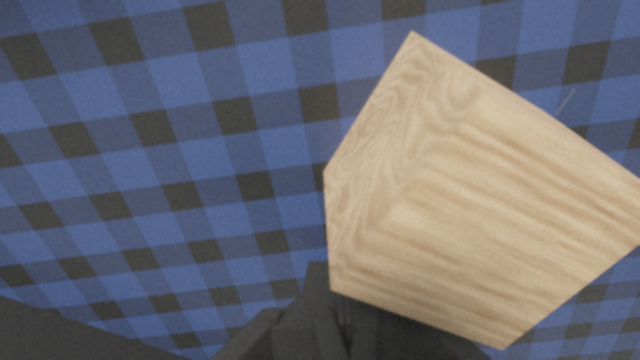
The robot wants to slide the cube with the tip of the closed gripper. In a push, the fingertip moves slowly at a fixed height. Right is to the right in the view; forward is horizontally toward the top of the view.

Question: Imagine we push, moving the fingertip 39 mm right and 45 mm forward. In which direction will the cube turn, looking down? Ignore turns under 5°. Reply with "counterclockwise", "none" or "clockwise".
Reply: counterclockwise
